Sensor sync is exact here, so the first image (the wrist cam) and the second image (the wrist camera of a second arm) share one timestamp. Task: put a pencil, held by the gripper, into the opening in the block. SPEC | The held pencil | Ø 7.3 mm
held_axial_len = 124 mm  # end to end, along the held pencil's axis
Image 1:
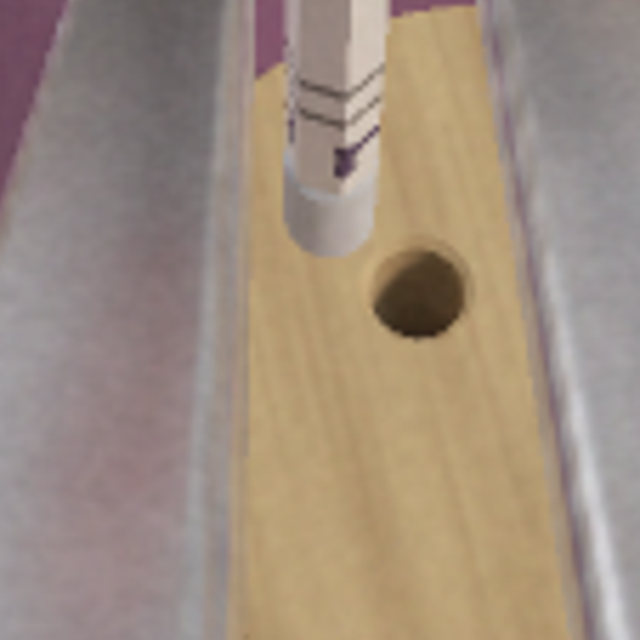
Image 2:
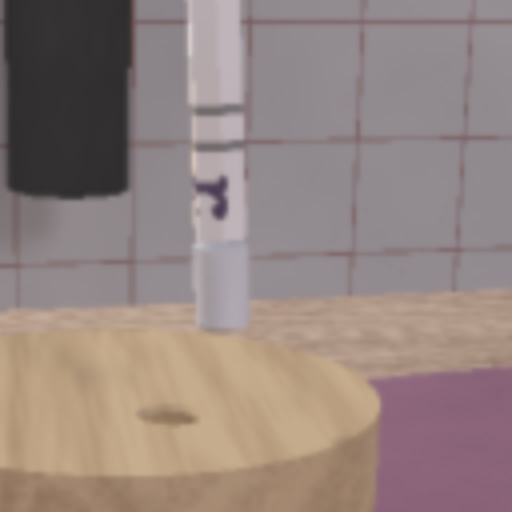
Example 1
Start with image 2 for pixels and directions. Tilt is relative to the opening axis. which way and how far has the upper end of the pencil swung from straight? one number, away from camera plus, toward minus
+4°

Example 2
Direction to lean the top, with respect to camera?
Toward the camera.

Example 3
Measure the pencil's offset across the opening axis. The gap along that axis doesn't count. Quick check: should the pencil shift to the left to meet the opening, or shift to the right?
It should shift to the left.

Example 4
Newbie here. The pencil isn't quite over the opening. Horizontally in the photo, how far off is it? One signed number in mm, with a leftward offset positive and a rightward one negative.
-6.8 mm

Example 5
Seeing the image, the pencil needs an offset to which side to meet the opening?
The left

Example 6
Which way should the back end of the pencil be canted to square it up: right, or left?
It should be canted right.

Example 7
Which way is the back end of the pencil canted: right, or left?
It's canted left.

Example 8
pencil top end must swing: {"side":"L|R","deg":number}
{"side":"R","deg":3}
